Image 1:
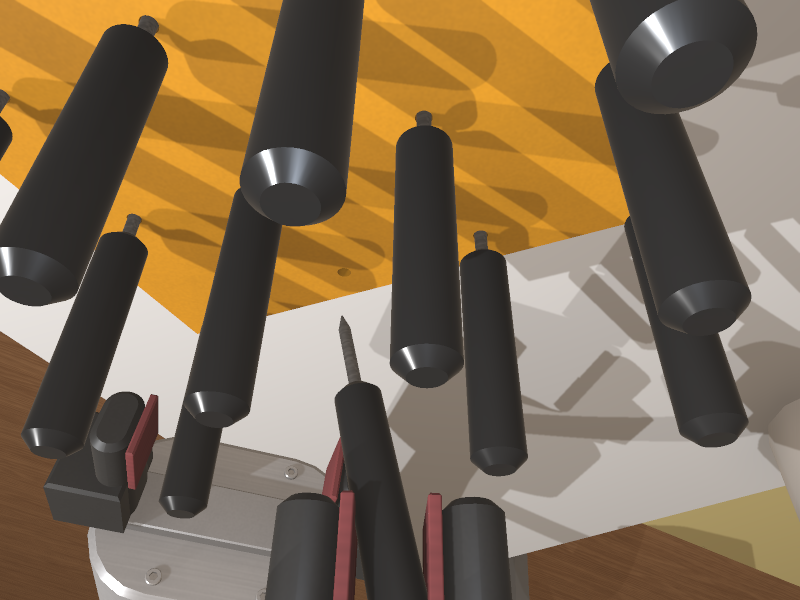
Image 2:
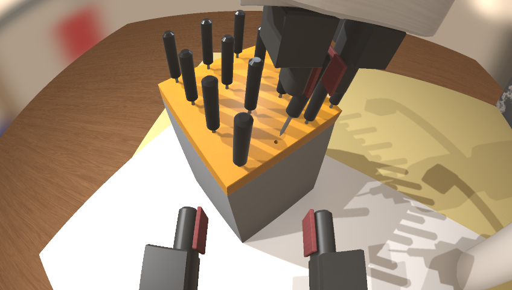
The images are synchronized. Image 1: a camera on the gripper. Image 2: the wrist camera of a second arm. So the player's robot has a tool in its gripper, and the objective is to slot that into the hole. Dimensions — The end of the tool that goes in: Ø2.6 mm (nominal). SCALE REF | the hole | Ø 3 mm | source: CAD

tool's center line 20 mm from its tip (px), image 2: (291, 114)
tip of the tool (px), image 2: (279, 135)
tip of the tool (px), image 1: (341, 316)
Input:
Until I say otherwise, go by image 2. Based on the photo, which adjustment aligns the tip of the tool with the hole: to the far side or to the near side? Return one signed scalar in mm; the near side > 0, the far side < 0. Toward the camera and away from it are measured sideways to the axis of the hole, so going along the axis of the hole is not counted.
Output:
-1.4
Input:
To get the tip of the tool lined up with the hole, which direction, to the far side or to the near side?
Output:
far side
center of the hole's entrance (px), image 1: (344, 272)
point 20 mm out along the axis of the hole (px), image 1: (337, 348)
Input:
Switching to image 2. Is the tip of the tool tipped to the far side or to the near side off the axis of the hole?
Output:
near side
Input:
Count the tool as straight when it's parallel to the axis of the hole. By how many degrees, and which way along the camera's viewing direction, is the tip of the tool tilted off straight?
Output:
12° toward the camera
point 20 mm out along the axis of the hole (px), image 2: (281, 125)
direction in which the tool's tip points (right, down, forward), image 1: [-0.20, -0.72, 0.67]
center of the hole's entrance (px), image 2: (276, 142)
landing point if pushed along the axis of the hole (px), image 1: (345, 277)
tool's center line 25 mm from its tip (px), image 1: (361, 412)
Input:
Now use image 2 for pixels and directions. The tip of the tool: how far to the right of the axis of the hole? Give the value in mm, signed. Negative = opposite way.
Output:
1.1
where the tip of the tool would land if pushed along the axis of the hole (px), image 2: (276, 144)
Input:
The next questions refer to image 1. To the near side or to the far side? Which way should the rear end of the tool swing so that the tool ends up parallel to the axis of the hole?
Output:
far side
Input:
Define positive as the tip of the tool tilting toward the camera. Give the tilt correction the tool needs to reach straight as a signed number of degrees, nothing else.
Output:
8
